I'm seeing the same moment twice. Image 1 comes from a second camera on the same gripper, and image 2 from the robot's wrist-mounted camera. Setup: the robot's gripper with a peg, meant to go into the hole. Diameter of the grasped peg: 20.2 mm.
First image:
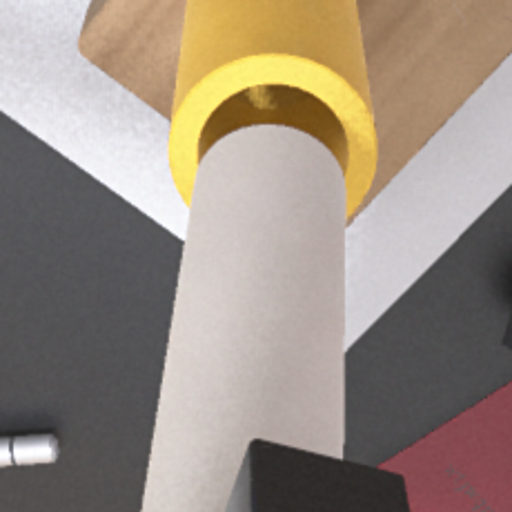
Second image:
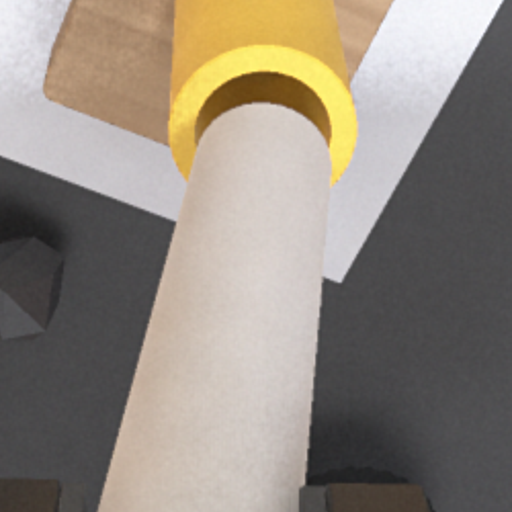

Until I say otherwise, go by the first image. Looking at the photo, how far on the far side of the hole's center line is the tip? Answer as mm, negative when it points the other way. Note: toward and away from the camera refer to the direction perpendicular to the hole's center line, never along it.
0.2
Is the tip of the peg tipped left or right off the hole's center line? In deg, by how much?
Right, 3°
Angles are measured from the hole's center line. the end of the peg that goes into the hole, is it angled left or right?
right
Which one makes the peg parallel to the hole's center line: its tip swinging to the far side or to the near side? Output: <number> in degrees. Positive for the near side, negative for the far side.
-6
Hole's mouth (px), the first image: [272, 155]
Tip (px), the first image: [269, 192]
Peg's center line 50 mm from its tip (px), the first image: [249, 436]
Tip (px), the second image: [263, 166]
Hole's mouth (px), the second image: [262, 134]
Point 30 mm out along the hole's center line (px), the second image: [269, 232]
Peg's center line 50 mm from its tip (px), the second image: [229, 356]
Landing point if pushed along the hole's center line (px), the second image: [260, 132]
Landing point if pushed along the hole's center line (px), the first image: [269, 156]
